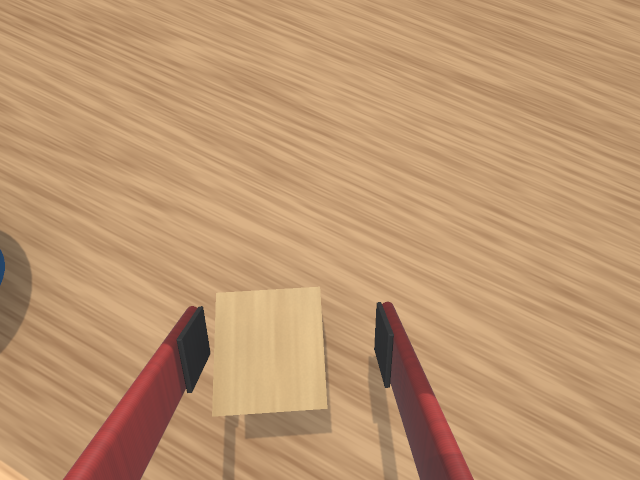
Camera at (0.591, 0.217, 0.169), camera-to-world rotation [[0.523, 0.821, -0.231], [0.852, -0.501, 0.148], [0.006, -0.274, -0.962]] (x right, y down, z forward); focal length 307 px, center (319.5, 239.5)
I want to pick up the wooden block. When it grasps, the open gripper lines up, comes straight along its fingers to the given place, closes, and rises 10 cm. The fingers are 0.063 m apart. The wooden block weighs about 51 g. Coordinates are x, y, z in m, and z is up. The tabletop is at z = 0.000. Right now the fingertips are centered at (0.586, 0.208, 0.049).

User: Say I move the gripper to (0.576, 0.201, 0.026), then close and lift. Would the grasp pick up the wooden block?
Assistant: Yes
